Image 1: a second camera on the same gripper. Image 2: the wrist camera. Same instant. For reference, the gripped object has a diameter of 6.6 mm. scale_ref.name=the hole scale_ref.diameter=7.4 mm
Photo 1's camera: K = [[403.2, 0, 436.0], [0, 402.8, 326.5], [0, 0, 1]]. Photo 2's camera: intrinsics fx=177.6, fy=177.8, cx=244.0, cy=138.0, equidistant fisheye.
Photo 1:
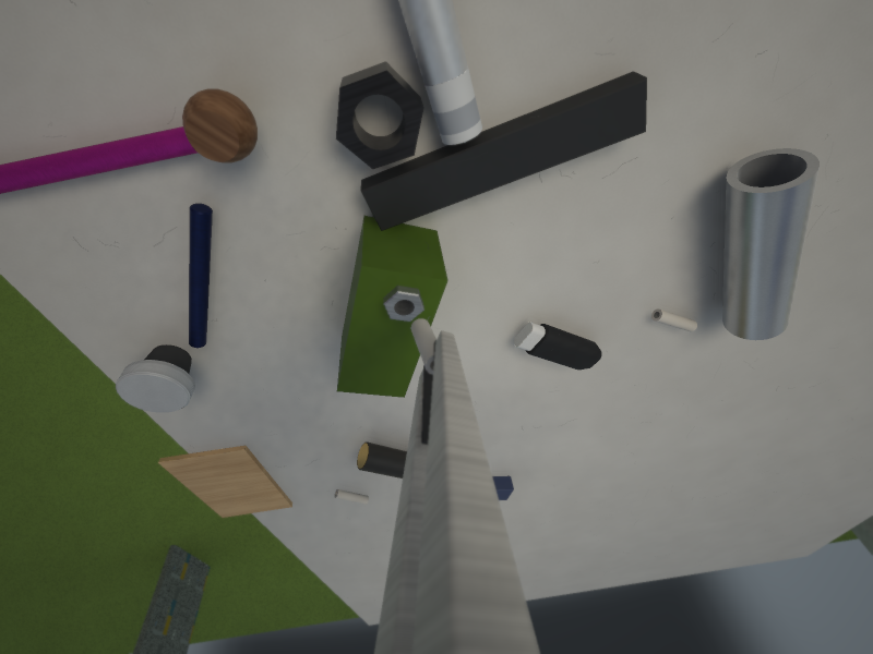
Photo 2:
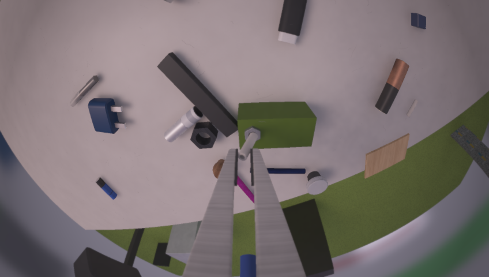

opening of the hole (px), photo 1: (404, 307)
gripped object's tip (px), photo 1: (420, 327)
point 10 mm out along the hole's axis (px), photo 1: (405, 326)
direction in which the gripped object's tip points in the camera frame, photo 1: [-0.21, -0.41, 0.89]
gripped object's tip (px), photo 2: (253, 136)
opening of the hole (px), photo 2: (252, 135)
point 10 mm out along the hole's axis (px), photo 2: (253, 142)
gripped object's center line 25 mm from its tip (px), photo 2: (243, 155)
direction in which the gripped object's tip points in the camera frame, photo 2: [0.32, -0.53, 0.78]
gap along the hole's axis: 8.8 mm
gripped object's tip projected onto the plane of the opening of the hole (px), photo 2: (253, 130)
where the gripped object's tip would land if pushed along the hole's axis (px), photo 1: (418, 311)
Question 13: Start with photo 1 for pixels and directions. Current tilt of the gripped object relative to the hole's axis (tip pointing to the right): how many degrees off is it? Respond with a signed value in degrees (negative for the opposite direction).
-6.7
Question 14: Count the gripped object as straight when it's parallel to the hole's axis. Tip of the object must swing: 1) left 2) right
2
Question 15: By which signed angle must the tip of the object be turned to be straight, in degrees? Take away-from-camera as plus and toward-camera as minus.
-17.7°
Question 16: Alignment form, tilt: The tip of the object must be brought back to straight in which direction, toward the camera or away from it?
The tip must be brought back 17.7° toward the camera.
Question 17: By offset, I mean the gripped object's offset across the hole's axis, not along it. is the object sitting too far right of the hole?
yes
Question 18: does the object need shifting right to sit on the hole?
no
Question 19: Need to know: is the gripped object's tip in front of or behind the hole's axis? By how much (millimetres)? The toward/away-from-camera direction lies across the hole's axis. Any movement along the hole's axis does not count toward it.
behind, 2.2 mm
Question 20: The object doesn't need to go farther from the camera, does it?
No, it doesn't.
